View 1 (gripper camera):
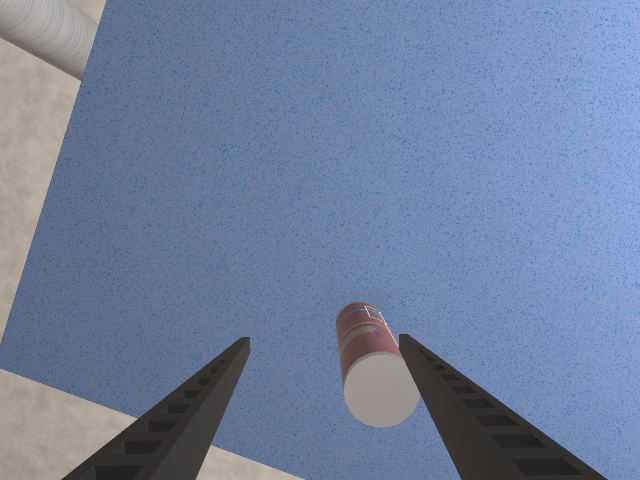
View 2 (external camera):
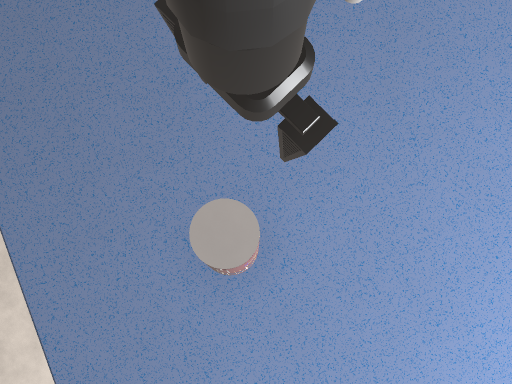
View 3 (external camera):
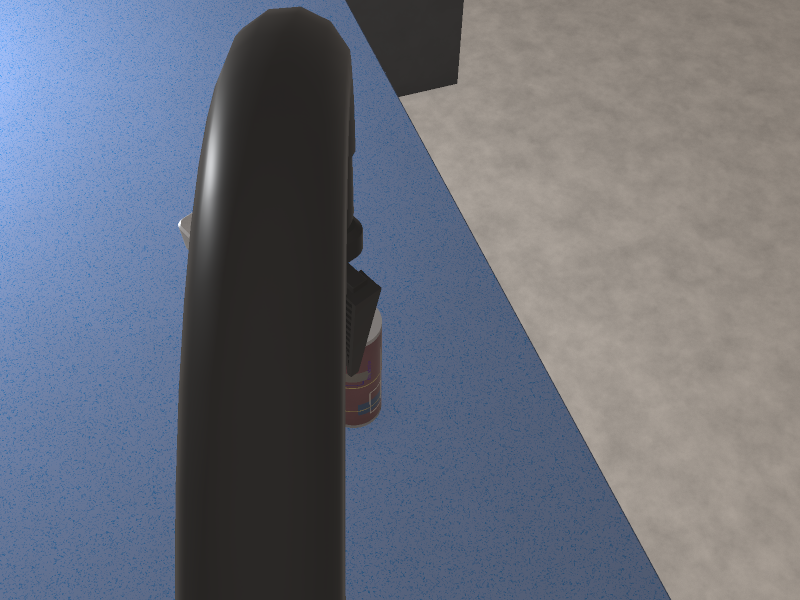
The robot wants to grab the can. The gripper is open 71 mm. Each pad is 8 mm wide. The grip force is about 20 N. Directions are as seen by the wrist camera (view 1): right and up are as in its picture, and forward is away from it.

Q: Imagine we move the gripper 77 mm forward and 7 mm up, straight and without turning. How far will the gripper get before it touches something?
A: All the way
